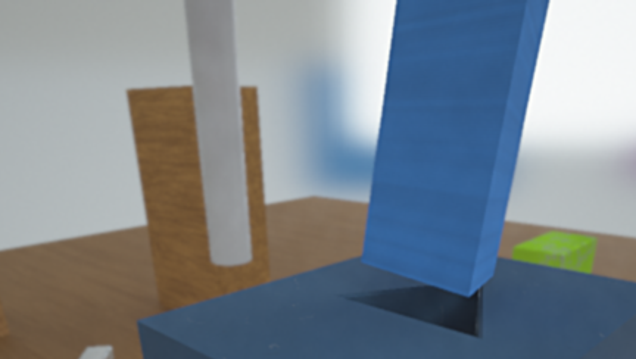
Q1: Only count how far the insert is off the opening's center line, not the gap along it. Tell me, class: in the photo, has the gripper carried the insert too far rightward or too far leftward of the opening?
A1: It has carried it too far rightward.
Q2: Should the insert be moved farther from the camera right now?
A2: No
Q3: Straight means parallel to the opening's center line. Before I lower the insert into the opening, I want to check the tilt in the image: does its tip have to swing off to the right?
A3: Yes
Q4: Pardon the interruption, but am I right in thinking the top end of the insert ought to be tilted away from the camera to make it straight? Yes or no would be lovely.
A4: No
